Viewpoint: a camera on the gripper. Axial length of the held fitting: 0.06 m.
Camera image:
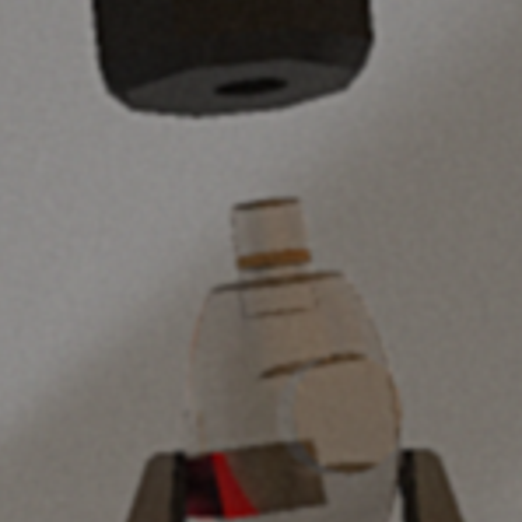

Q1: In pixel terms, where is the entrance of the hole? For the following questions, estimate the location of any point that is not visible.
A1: x=251, y=87
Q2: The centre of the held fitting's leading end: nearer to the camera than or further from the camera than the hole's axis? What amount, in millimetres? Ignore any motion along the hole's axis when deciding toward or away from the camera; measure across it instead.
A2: 1.7 mm nearer
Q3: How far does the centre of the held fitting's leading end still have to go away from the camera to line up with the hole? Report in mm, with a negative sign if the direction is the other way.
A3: 1.7
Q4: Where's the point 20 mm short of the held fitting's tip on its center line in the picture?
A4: x=292, y=409
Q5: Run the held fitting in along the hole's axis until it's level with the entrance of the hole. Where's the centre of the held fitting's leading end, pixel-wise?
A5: x=253, y=83
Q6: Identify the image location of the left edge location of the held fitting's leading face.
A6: x=228, y=208
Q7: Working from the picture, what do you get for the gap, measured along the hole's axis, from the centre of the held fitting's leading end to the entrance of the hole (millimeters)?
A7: 11.6
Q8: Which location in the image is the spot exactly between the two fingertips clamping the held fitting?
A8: x=293, y=462
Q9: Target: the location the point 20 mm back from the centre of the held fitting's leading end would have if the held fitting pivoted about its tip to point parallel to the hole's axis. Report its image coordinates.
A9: x=287, y=410
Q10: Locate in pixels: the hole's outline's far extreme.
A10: x=252, y=95
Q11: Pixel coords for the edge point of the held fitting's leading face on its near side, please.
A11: x=265, y=198
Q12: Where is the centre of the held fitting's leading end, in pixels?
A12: x=266, y=203
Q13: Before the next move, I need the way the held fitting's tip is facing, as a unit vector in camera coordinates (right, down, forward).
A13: [-0.13, -0.99, -0.05]
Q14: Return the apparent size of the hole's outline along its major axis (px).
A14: 77
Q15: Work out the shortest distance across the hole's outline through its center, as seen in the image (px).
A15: 17
